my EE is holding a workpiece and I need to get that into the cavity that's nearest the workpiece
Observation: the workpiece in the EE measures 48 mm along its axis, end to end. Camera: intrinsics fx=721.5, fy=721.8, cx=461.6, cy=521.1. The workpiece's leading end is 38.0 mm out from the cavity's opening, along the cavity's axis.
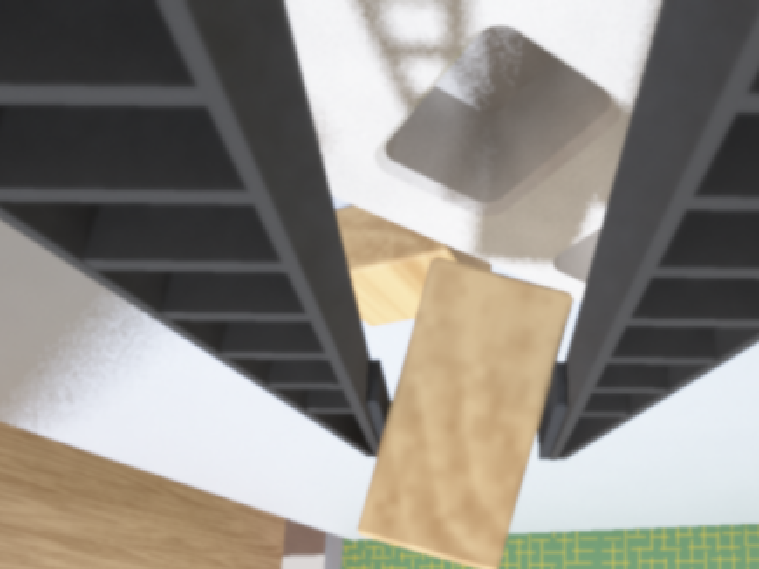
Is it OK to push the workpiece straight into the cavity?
Not yet. Tilt the workpiece's tail end 14° to the right and 13° nearer to the camera, pivoting on its leading end. Roll it 35° clockwise, as seen from its tail end. Move the workpiece 2.8 mm to the left and 2.7 mm further from the camera. Then slide it straight in.
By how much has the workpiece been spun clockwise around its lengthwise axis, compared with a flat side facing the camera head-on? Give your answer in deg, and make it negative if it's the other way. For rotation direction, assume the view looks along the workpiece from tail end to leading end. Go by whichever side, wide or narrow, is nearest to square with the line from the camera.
-3
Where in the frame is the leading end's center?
[501, 303]
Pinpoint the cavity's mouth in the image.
[491, 136]
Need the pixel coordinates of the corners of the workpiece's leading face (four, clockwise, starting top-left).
[435, 255], [571, 292], [552, 340], [447, 312]
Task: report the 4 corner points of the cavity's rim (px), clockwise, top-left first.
[494, 25], [621, 108], [489, 215], [376, 161]
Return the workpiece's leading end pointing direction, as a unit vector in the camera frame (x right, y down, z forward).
[0.27, -0.96, -0.03]
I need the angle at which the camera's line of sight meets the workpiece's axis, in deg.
75°
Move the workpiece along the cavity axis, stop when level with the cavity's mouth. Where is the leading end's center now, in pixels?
[505, 127]
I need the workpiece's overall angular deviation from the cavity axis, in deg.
19°
